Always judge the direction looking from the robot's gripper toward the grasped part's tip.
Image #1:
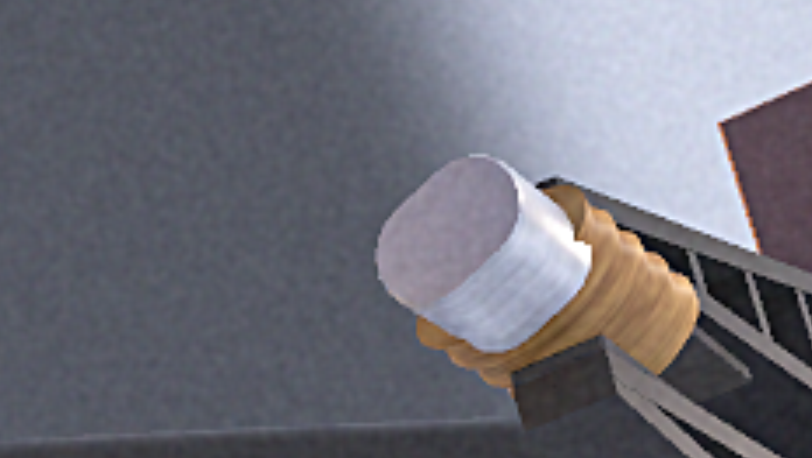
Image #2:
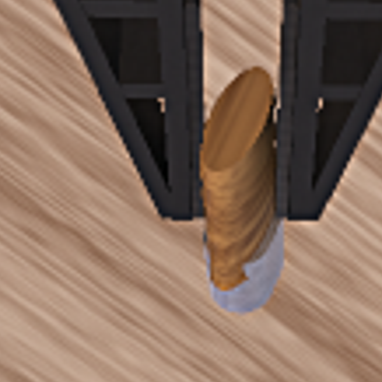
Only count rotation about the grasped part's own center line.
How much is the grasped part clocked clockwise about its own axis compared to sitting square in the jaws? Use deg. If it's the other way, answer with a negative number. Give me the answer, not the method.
21
